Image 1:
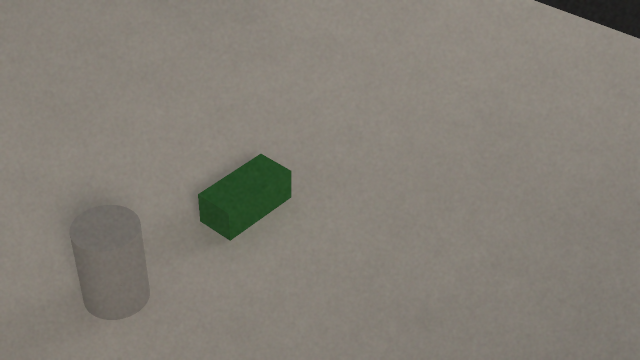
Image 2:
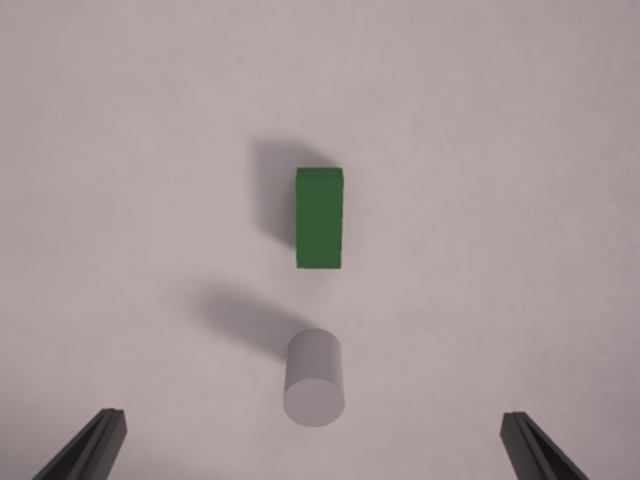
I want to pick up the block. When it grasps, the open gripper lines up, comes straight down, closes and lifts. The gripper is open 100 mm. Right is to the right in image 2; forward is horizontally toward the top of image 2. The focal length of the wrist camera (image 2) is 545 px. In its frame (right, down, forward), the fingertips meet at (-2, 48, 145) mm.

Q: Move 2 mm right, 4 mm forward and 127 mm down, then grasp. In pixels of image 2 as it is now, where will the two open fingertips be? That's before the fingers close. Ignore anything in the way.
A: (214, 223) and (424, 225)

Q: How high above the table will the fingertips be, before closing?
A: 22 mm

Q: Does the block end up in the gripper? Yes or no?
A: No

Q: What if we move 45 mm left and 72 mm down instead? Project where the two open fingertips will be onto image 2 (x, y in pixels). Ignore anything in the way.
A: (69, 287) and (328, 289)

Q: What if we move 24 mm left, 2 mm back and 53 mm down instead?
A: (108, 316) and (388, 318)

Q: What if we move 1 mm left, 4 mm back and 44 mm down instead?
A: (165, 338) and (457, 341)

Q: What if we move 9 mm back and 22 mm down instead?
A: (153, 393) and (475, 396)

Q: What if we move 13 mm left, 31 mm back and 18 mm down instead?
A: (118, 455) and (431, 458)

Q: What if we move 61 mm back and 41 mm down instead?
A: (184, 466) and (446, 468)

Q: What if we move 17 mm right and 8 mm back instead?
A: (194, 443) and (560, 446)
